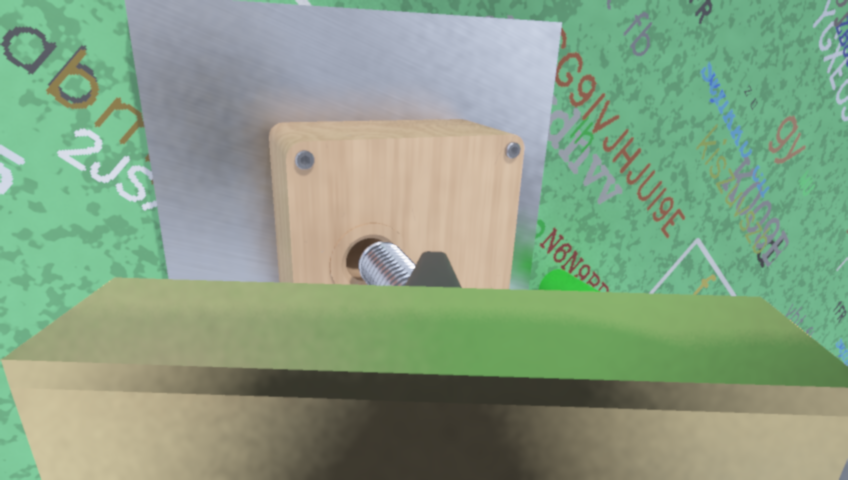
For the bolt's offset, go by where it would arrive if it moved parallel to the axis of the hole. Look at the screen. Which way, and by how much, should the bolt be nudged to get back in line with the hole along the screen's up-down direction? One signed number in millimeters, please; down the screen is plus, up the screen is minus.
+2.2 mm

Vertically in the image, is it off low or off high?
High

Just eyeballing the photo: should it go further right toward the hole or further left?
It should go further left.

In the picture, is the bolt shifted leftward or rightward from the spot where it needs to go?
It's shifted rightward.
